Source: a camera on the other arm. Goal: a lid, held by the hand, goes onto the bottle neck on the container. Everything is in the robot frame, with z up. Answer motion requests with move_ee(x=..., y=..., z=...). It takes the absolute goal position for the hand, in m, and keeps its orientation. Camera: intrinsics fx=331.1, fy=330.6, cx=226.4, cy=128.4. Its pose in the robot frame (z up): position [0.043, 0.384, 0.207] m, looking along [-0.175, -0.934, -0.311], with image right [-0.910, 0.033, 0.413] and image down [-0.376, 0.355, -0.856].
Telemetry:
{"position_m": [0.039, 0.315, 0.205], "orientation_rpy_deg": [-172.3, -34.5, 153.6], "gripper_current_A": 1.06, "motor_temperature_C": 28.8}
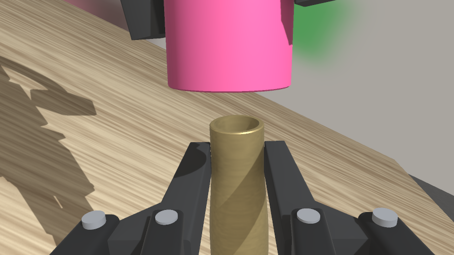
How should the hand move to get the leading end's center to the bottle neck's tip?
move_ee(x=0.026, y=0.277, z=0.187)
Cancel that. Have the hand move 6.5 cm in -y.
move_ee(x=0.039, y=0.250, z=0.205)
